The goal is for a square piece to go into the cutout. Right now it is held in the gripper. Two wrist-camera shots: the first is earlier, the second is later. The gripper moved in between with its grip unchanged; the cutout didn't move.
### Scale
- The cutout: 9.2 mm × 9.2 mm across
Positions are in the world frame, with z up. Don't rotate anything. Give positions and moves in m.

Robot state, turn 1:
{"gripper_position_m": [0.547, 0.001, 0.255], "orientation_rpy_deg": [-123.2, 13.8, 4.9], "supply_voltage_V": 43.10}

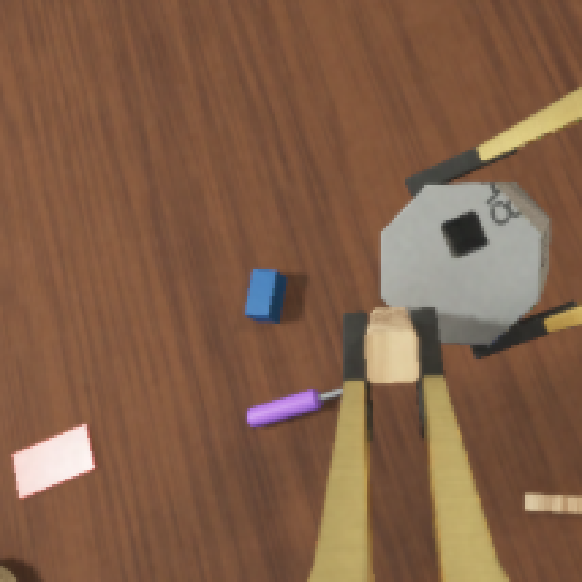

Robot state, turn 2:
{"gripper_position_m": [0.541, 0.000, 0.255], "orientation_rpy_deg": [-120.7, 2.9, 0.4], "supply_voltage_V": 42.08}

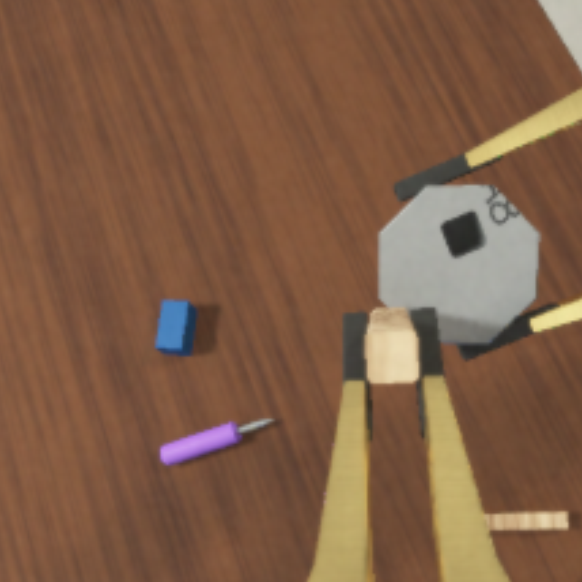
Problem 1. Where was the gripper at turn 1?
[0.547, 0.001, 0.255]
